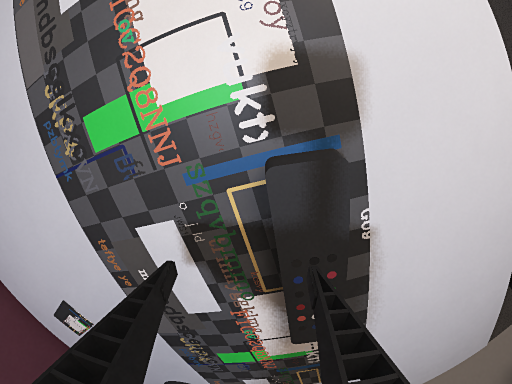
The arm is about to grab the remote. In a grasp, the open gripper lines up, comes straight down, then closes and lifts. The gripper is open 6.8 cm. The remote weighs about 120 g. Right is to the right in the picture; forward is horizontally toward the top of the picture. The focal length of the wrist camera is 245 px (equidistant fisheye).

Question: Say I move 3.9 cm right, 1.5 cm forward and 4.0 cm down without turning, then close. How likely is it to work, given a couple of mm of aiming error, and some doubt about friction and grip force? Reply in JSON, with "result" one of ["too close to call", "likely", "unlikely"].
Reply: {"result": "likely"}
